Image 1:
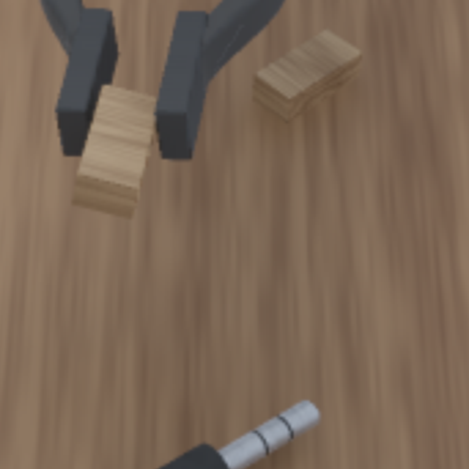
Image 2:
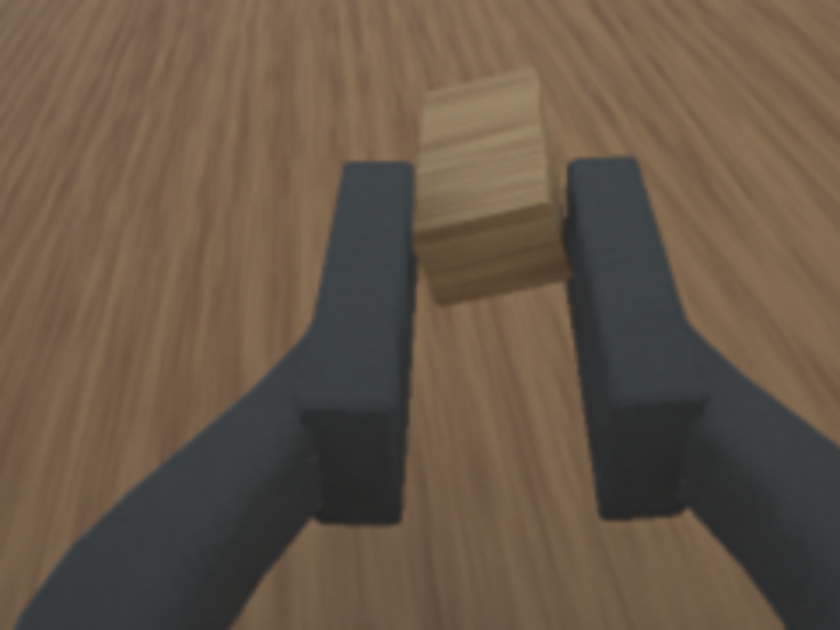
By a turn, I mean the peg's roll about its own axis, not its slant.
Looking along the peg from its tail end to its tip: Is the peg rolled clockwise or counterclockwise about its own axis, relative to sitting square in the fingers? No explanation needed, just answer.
counterclockwise

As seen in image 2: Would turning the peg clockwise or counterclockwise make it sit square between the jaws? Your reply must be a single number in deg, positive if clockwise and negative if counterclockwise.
15

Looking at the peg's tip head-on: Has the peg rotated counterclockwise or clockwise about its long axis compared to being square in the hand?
clockwise

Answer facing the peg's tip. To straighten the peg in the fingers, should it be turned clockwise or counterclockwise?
counterclockwise
